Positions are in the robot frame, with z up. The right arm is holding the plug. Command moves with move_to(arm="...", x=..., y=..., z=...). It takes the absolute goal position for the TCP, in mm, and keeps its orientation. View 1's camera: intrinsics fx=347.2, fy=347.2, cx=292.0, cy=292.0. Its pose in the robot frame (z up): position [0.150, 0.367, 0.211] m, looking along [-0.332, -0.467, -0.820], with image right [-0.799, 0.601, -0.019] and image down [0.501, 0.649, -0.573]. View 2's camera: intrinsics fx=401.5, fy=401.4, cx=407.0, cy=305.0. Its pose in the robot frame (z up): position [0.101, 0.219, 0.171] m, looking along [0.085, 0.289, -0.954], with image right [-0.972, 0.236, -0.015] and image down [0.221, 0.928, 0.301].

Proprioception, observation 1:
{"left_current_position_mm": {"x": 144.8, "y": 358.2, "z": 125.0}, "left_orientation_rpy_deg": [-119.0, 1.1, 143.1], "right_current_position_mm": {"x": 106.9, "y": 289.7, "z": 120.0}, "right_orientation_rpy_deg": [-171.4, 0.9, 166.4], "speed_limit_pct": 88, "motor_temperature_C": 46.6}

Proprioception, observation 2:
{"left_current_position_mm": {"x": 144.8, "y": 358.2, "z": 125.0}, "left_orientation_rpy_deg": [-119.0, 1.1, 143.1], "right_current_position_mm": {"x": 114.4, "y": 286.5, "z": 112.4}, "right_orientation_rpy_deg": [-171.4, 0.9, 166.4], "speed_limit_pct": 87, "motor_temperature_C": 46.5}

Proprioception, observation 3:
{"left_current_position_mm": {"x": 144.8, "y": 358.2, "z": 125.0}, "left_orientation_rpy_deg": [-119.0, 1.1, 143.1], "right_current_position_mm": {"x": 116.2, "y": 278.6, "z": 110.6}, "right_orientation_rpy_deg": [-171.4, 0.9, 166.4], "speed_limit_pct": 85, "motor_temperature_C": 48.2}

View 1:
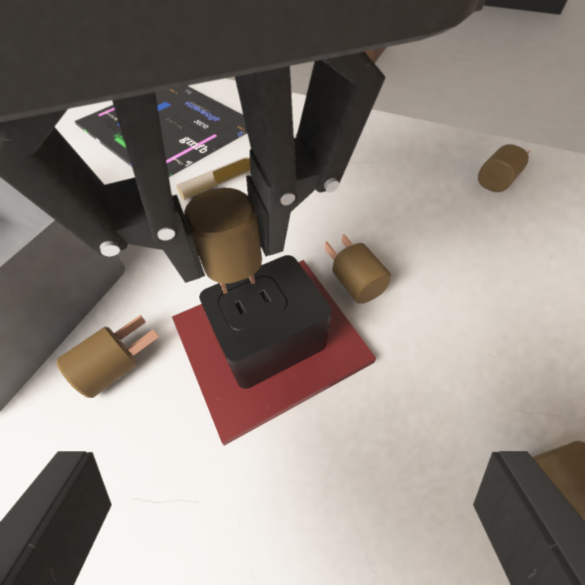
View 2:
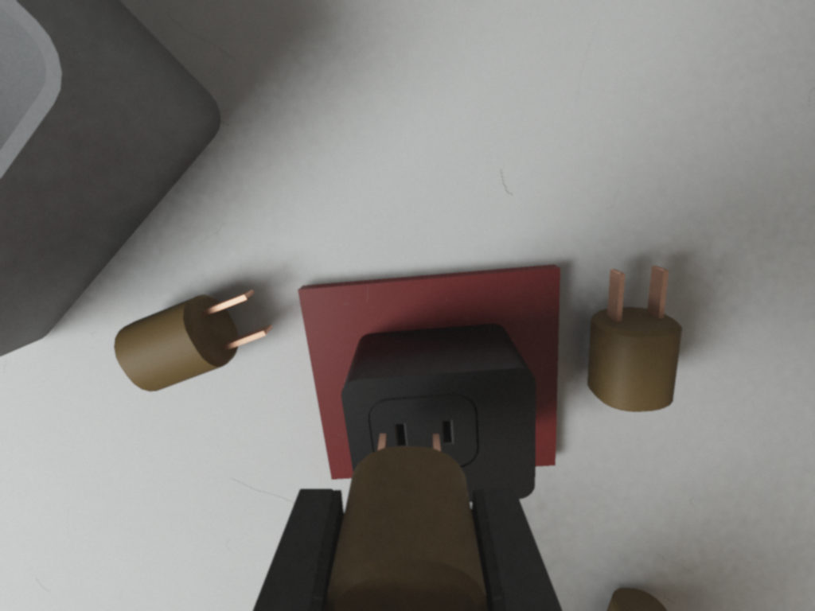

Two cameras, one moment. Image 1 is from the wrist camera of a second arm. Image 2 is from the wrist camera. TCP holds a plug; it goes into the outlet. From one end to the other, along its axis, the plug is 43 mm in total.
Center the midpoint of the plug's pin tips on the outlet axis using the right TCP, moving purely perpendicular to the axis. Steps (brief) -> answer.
Now at {"x": 116.2, "y": 278.6, "z": 110.6}
Move by {"x": -2.7, "y": 5.5, "z": 0.0}
x: 116.2 - 2.7 = 113.5
y: 278.6 + 5.5 = 284.1
z: 110.6 + 0.0 = 110.6
Final answer: move_to(arm="right", x=113.5, y=284.1, z=110.6)

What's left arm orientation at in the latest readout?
[-119.0, 1.1, 143.1]
